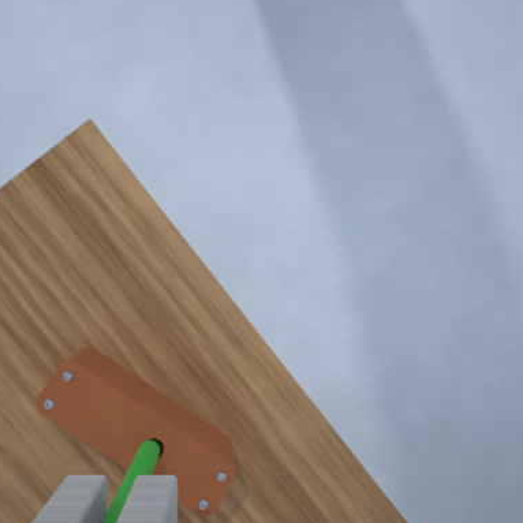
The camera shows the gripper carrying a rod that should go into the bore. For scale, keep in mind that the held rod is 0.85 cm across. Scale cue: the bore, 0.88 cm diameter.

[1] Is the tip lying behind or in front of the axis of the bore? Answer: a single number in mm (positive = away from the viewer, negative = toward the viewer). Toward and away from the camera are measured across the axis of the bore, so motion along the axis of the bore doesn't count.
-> 0.6

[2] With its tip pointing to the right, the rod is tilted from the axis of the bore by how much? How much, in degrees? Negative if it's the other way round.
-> 2

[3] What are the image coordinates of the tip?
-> (149, 450)

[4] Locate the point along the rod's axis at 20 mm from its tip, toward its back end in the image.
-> (140, 471)

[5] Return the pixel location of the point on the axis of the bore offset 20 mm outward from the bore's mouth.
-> (146, 471)

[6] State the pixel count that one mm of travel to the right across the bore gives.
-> 2.4

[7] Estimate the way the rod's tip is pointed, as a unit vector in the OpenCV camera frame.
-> [0.00, 0.00, 1.00]

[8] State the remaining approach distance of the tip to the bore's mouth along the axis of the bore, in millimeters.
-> 1.0 mm

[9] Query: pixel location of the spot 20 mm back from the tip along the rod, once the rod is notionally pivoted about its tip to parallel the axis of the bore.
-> (142, 472)
